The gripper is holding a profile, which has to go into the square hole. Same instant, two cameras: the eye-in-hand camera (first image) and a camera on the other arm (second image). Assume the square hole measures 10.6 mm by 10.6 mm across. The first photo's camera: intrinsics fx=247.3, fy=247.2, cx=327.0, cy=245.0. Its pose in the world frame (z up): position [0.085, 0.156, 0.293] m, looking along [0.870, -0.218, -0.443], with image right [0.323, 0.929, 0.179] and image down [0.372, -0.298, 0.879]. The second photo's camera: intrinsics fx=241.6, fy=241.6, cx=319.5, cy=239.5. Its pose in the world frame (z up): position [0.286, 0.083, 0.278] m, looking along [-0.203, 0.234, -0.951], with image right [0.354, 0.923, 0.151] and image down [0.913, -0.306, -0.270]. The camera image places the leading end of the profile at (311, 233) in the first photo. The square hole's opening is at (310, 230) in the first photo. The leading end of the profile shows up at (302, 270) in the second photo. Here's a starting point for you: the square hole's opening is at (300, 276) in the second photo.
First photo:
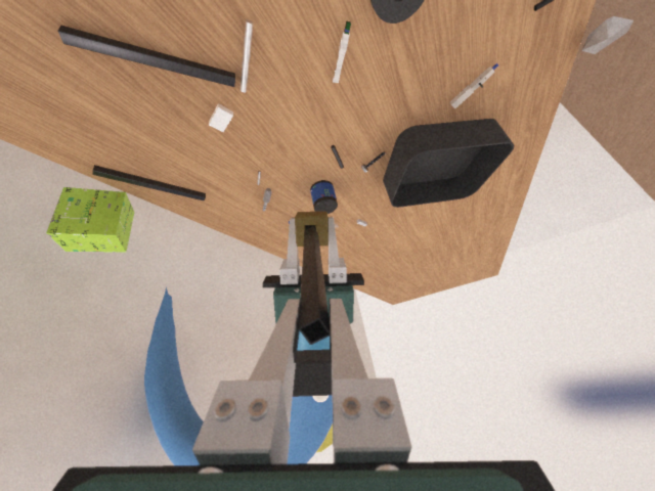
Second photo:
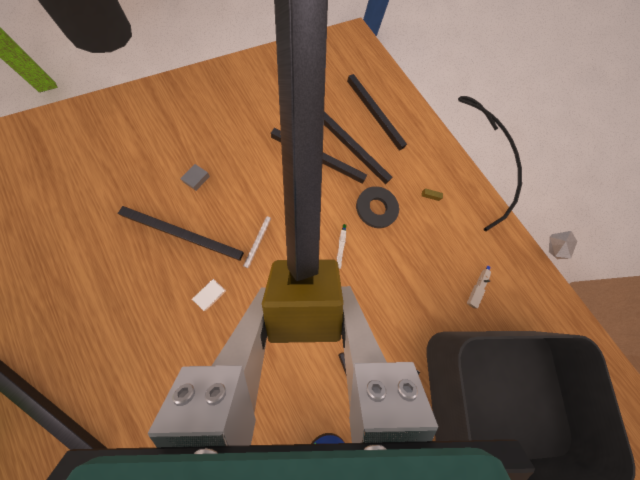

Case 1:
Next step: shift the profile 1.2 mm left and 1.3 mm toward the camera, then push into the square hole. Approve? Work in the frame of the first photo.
Not yet. Tilt the profile's tail end 2° left, pivoting on its tip. Roll it 28° clockwise, as seen from its tail end. Then make that move, and guide it straight in.

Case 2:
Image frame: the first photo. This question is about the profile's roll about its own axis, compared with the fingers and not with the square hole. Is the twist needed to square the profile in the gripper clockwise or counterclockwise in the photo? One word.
clockwise

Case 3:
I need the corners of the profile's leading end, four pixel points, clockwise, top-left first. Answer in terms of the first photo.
(303, 231), (313, 225), (318, 235), (309, 240)

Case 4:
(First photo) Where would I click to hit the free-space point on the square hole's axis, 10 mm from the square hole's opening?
(310, 233)

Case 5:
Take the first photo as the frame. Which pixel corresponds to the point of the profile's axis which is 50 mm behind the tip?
(312, 253)

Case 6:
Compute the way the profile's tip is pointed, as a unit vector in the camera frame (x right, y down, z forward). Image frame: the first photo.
[-0.07, -0.34, 0.94]

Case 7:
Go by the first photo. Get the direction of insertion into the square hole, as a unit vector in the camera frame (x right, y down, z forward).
[-0.03, -0.33, 0.94]

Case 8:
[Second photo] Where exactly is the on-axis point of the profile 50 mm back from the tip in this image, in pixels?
(301, 140)

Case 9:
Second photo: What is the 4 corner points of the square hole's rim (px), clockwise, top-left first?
(289, 268), (313, 268), (313, 284), (287, 284)

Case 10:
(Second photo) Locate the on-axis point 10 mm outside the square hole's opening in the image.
(299, 256)

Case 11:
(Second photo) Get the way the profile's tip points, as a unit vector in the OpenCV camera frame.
[-0.03, 0.86, 0.52]

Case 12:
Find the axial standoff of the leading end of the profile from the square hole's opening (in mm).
4.1 mm

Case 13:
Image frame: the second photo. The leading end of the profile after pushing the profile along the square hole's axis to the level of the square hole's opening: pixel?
(303, 278)

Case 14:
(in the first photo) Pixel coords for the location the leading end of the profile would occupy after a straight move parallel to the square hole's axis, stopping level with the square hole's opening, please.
(311, 231)
